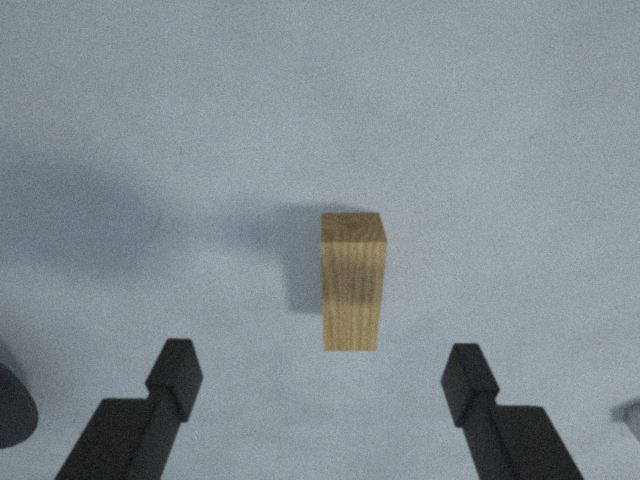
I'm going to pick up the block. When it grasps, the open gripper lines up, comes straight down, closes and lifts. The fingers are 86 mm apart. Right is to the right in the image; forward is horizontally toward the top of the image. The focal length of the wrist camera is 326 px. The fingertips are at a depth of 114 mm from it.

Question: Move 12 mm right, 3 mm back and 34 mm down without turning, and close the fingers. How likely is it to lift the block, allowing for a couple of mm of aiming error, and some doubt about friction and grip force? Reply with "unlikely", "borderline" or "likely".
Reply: borderline

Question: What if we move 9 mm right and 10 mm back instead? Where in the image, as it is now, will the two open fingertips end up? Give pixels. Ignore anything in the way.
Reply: (227, 375) and (463, 380)

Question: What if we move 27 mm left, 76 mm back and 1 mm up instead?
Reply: (172, 462) and (354, 465)

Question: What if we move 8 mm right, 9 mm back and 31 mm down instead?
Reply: (243, 312) and (437, 315)

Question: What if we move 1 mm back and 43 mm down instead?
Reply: (229, 281) and (416, 283)
